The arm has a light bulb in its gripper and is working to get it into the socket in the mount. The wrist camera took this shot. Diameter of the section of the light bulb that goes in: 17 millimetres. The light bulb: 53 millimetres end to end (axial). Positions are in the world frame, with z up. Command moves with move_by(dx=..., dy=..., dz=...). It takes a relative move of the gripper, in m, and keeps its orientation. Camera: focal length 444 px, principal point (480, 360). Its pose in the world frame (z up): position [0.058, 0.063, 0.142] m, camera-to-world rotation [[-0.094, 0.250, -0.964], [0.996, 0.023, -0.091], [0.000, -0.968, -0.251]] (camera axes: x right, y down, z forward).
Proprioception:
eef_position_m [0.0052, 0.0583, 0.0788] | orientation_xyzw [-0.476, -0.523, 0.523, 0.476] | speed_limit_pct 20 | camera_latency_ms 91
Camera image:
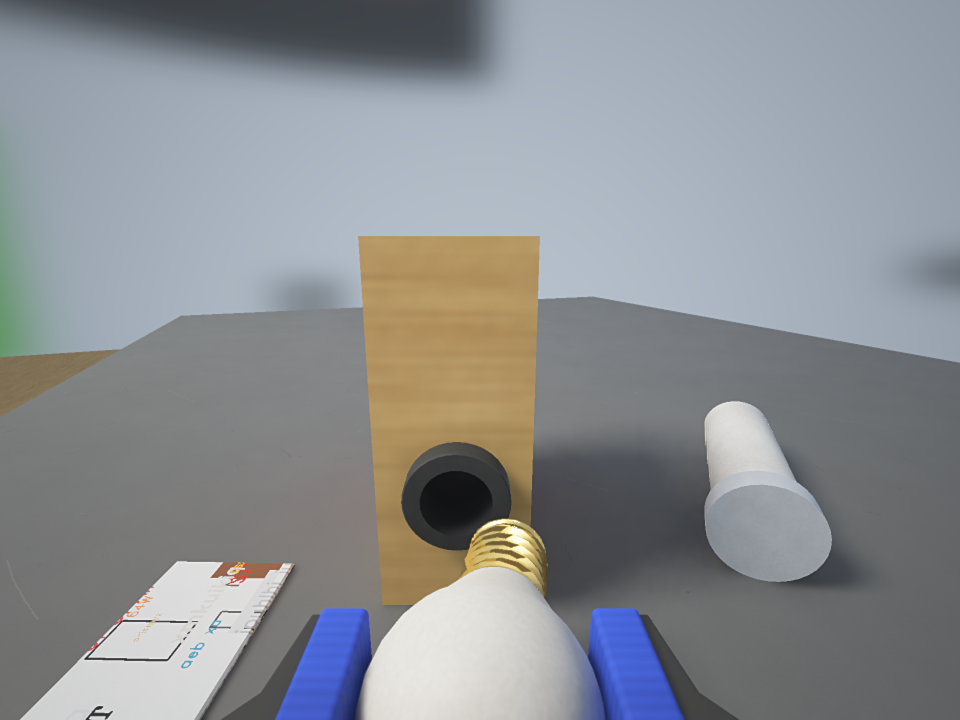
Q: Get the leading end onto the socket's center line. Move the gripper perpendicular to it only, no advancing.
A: move_by(dx=0.0011, dy=-0.0117, dz=0.0042)
